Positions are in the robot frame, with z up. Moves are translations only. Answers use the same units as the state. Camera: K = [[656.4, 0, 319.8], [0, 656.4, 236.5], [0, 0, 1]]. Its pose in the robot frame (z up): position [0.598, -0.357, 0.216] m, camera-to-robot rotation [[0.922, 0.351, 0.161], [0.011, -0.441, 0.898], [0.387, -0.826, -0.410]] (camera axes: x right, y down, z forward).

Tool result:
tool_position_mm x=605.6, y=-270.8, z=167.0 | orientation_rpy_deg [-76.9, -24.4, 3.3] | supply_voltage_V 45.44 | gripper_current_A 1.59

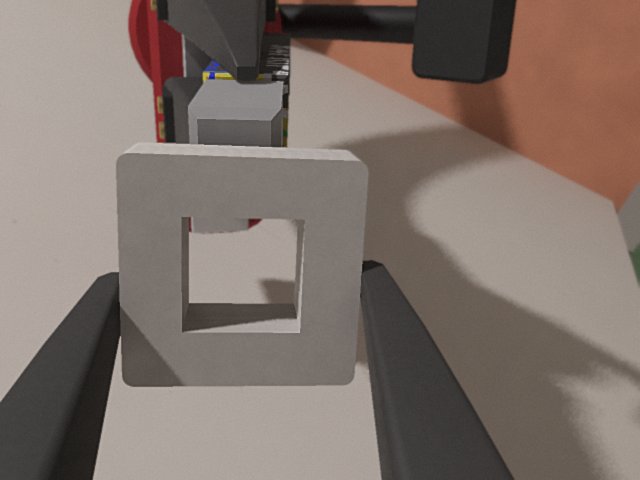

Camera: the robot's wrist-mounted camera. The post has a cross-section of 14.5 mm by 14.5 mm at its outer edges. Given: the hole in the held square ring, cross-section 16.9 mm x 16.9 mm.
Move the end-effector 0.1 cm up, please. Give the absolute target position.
x=605.6, y=-270.8, z=168.0

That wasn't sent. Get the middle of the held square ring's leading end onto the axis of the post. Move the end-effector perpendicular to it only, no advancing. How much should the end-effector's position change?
x=-6.5, y=0.6, z=12.9
